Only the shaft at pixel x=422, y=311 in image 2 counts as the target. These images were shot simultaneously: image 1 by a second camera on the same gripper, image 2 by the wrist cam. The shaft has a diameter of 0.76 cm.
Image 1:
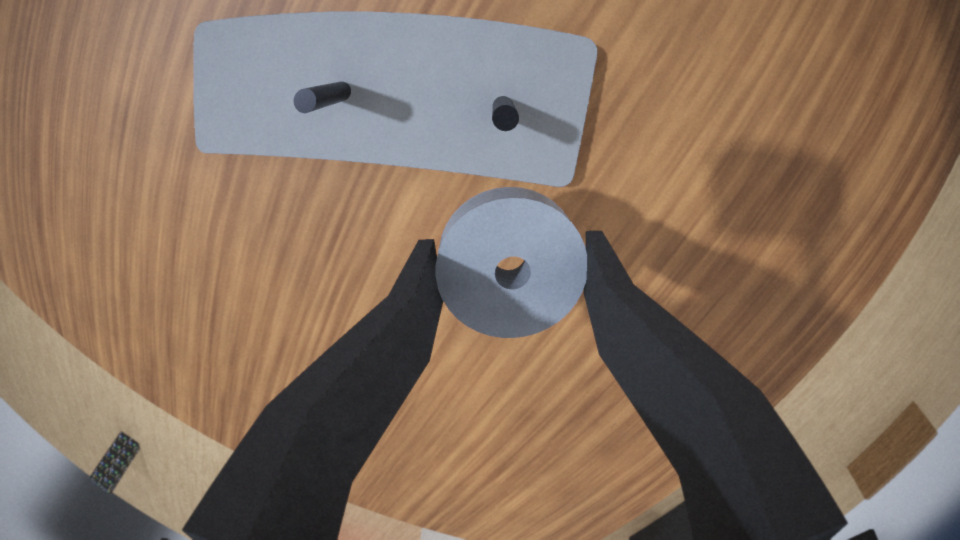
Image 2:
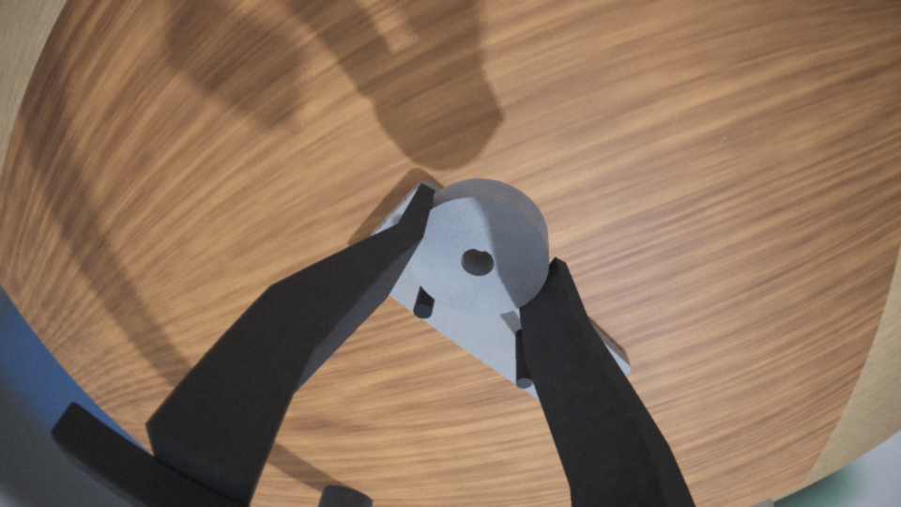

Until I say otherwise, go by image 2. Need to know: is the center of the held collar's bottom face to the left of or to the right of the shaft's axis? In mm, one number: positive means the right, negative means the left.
16.4
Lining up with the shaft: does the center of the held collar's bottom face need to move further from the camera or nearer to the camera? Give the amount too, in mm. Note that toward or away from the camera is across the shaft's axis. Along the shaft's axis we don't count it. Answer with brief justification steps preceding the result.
Leading end at (482, 238), shaft at (422, 311)
Gap along the axis ≈ 2.1 mm
Pushed straight on, it lands at (483, 235)
Its miss has a component of 86.0 px nearer to the camera
Scale that way ≈ 2.24 px/mm
Offset = 86.0 / 2.24 = 38.4 mm
=> 38.4 mm further
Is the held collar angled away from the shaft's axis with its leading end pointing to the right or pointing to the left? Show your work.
Leading end at (482, 238)
10 mm back along its center line: (478, 255)
If it were straight, that would be at (481, 254)
The difference has a component of 2.5 px to the left
At about 3.23 px/mm, that's 2.5 / 3.23 = 0.8 mm
Its rear end leans asin(0.8 / 10) = 5° that way, so its leading end points to the right
=> right
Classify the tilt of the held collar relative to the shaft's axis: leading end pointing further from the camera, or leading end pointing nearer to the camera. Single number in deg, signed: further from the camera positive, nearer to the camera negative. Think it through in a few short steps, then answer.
Leading end at (482, 238)
10 mm back along its center line: (478, 255)
If it were straight, that would be at (481, 254)
The difference has a component of 1.4 px further from the camera
At about 2.75 px/mm, that's 1.4 / 2.75 = 0.5 mm
Its rear end leans asin(0.5 / 10) = 3° that way, so its leading end points nearer to the camera
=> -3
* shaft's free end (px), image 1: (505, 118)
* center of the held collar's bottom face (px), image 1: (508, 254)
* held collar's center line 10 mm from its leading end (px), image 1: (511, 267)
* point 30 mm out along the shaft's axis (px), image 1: (509, 136)
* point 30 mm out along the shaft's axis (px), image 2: (408, 369)
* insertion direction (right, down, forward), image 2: [0.11, -0.53, 0.84]
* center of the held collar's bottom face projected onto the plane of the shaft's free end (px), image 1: (508, 251)
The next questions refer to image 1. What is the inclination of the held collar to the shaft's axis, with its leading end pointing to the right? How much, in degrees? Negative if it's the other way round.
-3
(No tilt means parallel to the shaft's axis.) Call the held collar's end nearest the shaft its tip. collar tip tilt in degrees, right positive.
-3
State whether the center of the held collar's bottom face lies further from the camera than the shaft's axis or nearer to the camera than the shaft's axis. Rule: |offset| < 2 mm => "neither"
further
